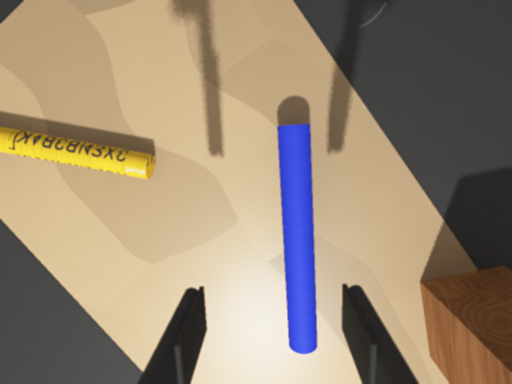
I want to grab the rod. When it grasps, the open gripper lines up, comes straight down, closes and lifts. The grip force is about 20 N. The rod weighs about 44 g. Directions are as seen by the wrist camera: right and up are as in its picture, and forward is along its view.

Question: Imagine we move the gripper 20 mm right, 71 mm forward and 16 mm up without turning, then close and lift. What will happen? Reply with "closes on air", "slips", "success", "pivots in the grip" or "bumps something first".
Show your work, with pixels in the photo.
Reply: Open fingertips: (253, 244) and (342, 242)
Their height above the table: 8 mm
Way in: clear.
The fingers overlap it by 13 mm from their tips.
Width at the pads: 20 mm
Once gripped, the pads press on it head-on.
Weight: about 44 g
Center of mass: (298, 242), 1 mm horizontally from the middle of where it's gripped
The pads can hold that.
Answer: success
